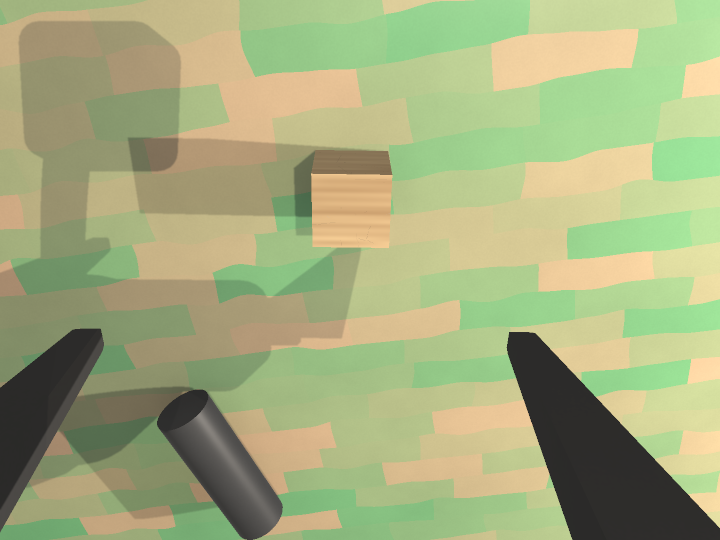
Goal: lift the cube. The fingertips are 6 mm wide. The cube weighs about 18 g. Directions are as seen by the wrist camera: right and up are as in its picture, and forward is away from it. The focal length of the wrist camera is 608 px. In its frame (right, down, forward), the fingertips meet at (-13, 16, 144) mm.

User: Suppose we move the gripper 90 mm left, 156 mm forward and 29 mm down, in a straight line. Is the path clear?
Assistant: Yes.

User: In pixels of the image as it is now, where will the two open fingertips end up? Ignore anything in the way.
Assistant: (54, 361) and (250, 362)

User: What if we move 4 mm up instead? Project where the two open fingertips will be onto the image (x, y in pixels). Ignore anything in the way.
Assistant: (102, 318) and (507, 322)

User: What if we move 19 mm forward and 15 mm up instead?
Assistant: (132, 271) and (490, 274)
